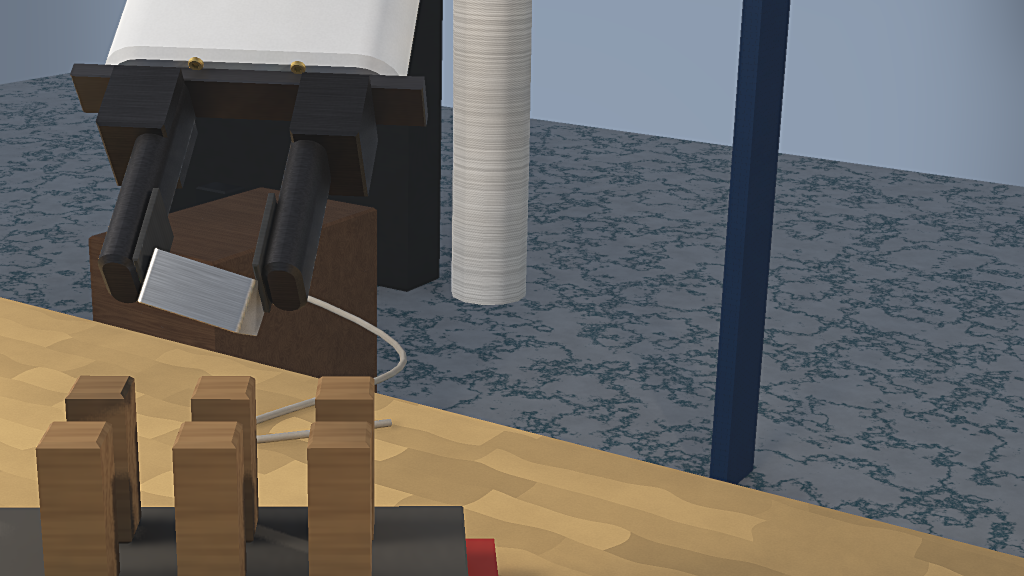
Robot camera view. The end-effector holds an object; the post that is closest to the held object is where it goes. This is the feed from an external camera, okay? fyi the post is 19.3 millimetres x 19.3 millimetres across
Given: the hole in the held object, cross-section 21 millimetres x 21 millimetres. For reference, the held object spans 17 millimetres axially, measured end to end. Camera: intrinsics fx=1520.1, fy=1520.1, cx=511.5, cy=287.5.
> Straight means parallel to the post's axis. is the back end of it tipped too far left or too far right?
right
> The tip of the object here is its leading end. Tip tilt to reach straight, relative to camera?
16.4° away from the camera.
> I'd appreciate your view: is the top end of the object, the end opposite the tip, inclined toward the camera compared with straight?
No
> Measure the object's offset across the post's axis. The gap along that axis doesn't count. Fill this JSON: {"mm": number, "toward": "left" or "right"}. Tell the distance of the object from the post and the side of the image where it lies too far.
{"mm": 1.5, "toward": "left"}
